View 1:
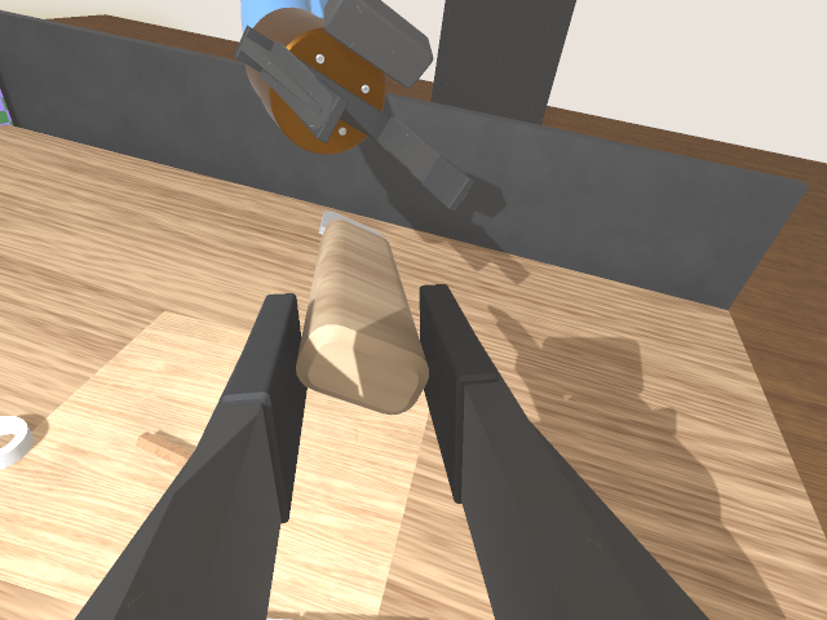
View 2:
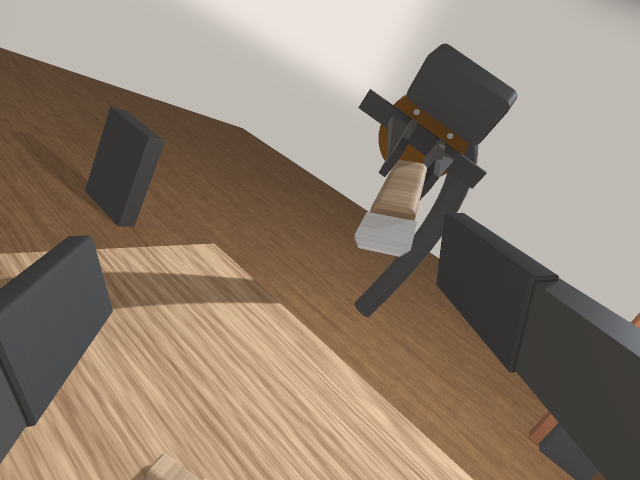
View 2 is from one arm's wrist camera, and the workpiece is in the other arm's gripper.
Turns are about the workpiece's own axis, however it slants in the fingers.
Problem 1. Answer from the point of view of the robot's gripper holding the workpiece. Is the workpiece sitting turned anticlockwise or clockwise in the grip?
clockwise
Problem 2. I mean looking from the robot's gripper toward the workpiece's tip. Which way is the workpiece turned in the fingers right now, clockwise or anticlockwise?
clockwise
